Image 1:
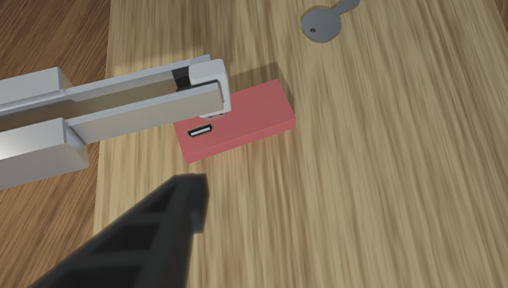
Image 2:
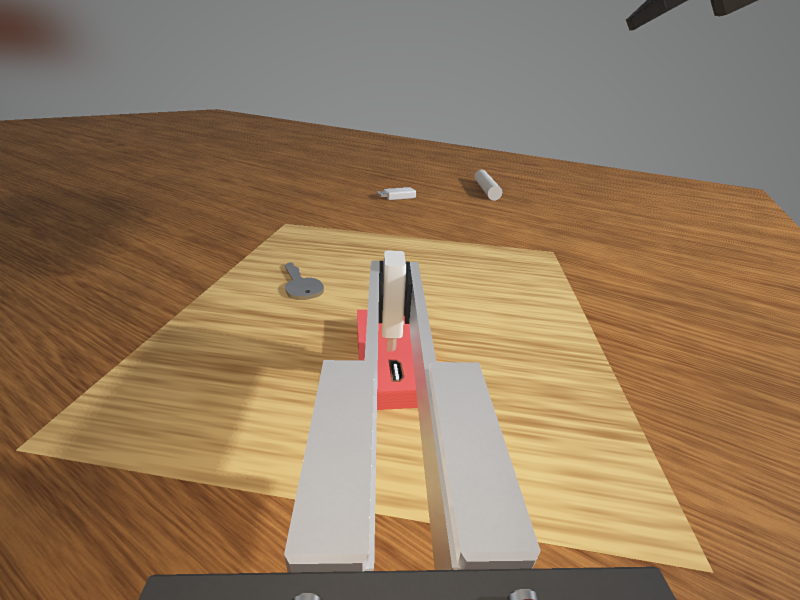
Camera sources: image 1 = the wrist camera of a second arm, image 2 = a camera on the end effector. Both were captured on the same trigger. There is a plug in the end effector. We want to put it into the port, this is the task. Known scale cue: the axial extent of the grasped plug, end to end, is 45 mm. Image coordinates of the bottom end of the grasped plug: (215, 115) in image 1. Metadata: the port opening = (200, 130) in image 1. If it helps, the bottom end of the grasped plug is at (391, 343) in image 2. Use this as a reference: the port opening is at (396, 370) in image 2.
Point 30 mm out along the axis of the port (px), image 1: (191, 104)
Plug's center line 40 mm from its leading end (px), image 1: (208, 75)
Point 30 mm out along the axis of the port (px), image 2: (399, 318)
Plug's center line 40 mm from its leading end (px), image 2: (394, 269)
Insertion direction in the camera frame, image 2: [-0.05, 0.86, 0.51]
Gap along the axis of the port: 8 mm
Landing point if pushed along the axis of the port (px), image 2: (390, 355)
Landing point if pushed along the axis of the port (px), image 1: (217, 122)

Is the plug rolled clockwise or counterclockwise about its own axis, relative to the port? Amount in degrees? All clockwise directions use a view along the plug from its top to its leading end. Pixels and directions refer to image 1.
Clockwise, 5 deg

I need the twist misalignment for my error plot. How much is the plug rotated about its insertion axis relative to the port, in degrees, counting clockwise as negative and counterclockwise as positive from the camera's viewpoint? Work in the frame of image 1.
-5°

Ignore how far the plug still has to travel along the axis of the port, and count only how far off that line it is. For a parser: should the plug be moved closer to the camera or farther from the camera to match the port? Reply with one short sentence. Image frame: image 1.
It should be moved closer to the camera.

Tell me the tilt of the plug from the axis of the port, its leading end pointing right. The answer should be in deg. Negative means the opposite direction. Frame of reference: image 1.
-2

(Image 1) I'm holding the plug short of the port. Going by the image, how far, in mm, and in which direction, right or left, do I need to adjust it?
11 mm, left

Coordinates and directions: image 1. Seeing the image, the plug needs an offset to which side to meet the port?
The left

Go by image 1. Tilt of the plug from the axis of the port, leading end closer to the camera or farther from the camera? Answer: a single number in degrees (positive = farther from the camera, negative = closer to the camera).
0
